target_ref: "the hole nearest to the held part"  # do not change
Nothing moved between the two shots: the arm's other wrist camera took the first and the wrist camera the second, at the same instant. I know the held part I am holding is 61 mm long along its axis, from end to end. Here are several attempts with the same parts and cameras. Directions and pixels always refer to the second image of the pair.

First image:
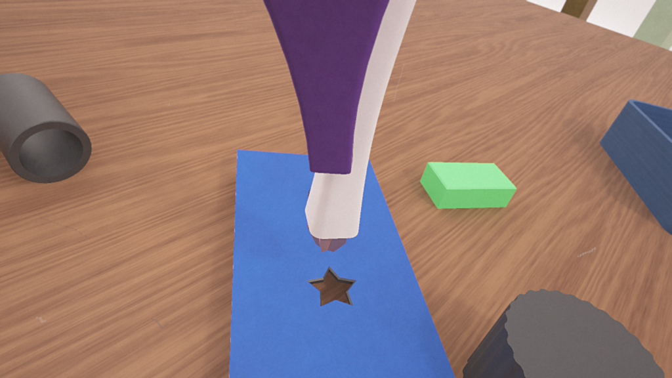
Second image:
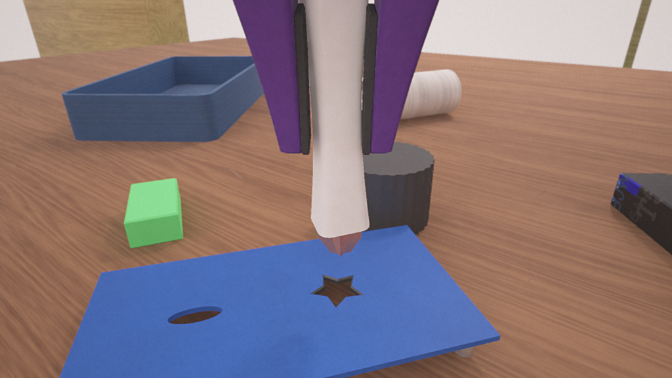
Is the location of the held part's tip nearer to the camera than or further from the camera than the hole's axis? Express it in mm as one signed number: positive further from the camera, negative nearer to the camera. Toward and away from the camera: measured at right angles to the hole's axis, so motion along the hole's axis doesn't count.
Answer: -4.9
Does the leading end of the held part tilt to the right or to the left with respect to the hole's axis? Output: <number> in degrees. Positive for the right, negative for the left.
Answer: 1
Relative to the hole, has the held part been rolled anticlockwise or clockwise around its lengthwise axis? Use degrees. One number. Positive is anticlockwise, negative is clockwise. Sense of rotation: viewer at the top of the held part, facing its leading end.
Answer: 2
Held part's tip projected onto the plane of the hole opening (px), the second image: [340, 300]

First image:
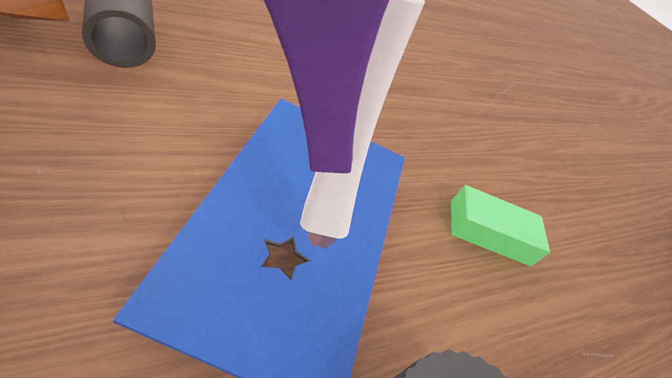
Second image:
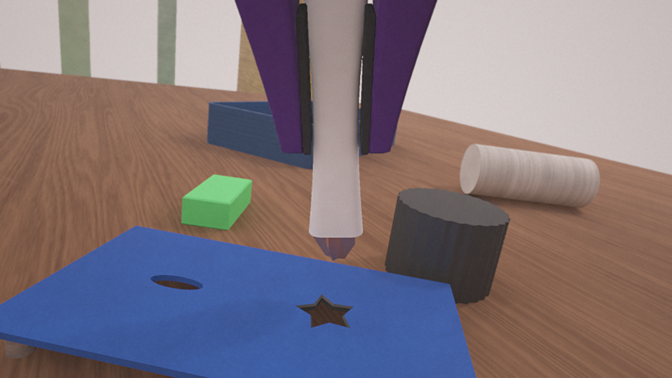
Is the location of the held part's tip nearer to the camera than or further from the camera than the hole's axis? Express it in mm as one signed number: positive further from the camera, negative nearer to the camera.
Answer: 6.5
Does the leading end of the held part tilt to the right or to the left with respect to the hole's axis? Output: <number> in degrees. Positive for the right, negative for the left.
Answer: 7
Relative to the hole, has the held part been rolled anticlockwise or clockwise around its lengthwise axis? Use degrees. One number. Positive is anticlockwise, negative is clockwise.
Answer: 8
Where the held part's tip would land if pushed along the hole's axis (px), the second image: [329, 297]
